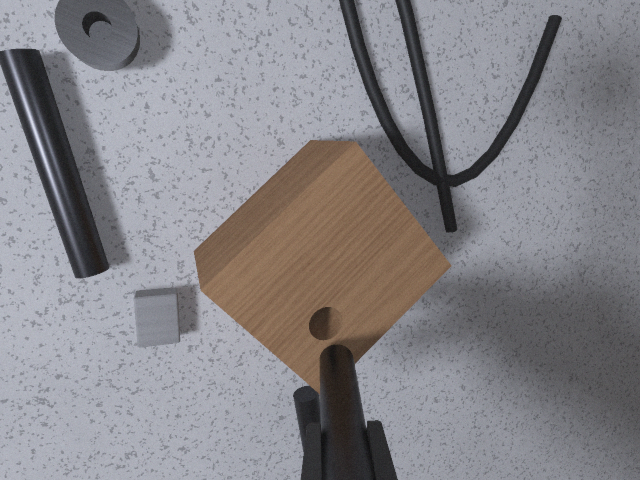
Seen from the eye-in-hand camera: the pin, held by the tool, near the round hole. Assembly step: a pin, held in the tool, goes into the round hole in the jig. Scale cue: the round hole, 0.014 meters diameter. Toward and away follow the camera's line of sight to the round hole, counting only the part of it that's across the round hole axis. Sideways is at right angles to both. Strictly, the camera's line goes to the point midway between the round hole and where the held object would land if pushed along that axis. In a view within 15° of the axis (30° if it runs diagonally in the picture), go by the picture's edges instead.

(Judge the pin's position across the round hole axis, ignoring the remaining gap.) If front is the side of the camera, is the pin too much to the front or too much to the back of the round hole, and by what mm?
Too much to the back, 14.0 mm.
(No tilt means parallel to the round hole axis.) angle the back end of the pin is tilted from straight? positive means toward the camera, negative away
+10.7°
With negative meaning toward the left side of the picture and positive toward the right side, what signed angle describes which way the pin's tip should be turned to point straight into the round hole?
-14.2°
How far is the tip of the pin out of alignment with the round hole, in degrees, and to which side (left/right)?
14.2 degrees, right
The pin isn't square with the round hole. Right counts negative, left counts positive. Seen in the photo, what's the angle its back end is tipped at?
14.2°
